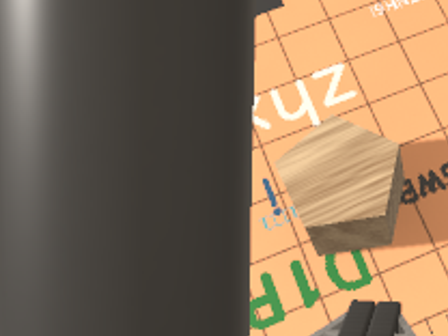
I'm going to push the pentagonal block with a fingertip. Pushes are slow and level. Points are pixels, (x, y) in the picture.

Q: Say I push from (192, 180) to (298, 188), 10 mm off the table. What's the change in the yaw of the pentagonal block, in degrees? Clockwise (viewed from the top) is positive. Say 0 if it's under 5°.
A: 0
